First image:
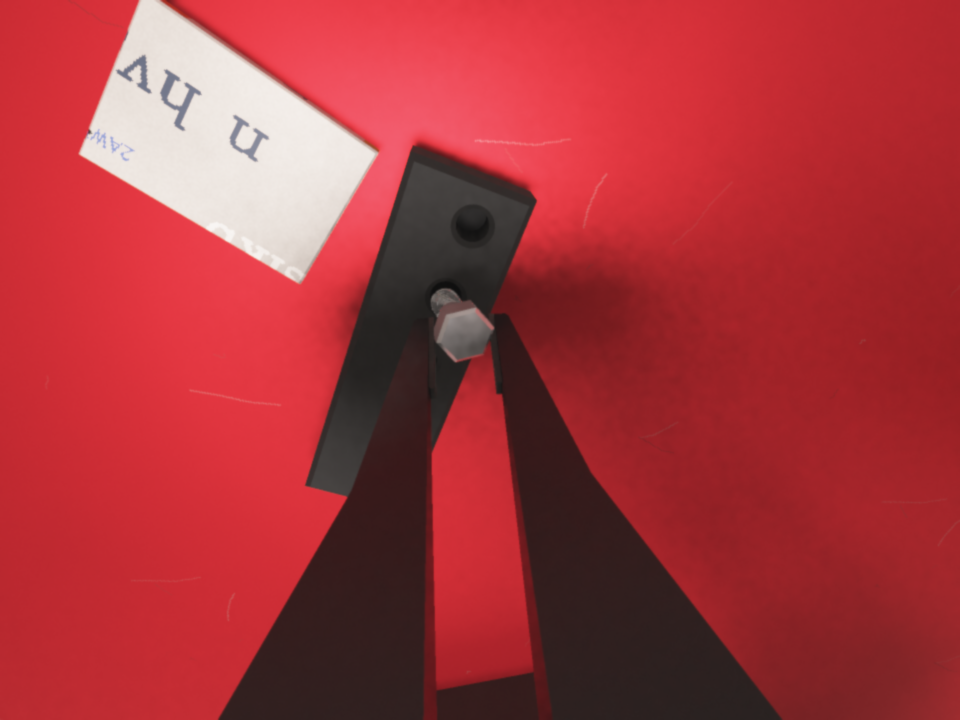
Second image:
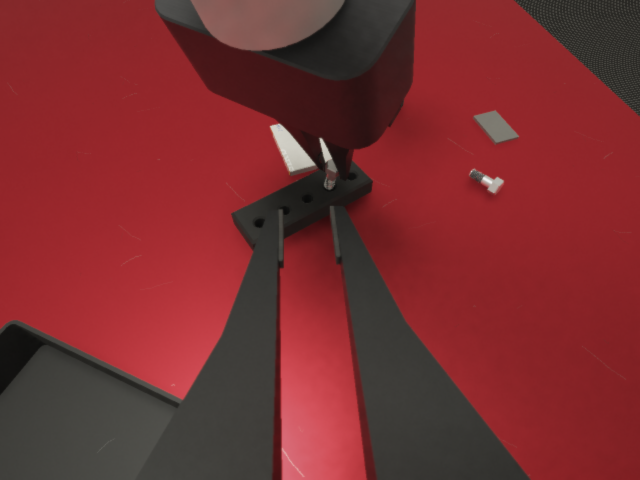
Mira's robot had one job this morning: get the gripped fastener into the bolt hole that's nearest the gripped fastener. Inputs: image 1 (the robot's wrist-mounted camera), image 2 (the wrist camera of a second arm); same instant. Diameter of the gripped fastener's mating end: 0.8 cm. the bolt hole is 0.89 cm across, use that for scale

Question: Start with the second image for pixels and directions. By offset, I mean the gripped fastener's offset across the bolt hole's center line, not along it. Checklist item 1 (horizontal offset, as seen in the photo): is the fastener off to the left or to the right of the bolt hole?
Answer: Left
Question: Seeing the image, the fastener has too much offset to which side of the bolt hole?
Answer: The left
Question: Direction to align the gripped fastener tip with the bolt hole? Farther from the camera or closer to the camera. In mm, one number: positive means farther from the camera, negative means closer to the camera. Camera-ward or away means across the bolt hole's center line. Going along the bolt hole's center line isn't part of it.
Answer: 0.4
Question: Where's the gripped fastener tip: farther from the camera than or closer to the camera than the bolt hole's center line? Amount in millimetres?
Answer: Closer, 0.4 mm
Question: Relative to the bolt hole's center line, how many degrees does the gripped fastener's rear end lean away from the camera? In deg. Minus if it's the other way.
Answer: -5
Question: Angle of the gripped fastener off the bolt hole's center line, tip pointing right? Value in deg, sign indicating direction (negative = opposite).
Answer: -10
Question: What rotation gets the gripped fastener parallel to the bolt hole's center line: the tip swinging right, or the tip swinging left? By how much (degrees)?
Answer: Right, 10°
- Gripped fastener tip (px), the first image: [444, 301]
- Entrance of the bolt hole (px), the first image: [445, 298]
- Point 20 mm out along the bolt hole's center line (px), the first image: [445, 326]
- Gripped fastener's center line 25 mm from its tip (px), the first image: [465, 334]
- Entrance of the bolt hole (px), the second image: [329, 186]
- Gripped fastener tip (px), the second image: [328, 185]
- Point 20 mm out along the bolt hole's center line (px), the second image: [329, 168]
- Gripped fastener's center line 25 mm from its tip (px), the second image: [334, 165]
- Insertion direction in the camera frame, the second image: [0.01, 0.57, 0.82]
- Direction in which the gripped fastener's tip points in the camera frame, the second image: [-0.17, 0.49, 0.86]
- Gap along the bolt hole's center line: 0.9 mm
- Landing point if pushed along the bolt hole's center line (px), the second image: [328, 186]
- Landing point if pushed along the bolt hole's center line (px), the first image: [444, 300]
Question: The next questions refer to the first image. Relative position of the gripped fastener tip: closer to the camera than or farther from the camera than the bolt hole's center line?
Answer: Farther
